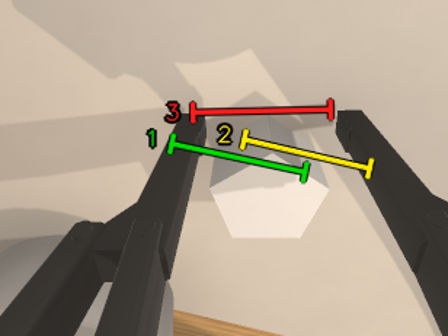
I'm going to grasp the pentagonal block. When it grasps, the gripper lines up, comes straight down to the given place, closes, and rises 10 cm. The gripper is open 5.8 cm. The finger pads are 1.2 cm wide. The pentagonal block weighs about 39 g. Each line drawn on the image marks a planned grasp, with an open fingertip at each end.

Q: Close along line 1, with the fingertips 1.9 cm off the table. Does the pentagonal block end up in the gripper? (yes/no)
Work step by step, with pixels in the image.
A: Open fingertips: [171, 143] and [304, 172]
Way in: a finger hits the pentagonal block at [305, 198].
Answer: no
